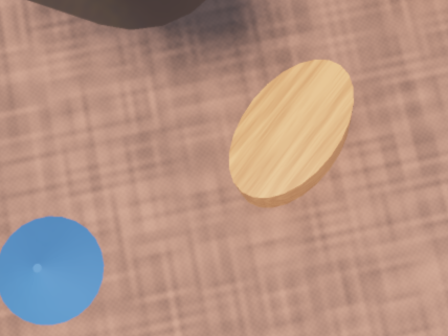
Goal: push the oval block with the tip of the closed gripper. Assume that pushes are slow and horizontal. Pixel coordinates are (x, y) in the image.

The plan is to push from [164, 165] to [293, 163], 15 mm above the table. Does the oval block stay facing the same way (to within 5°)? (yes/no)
no
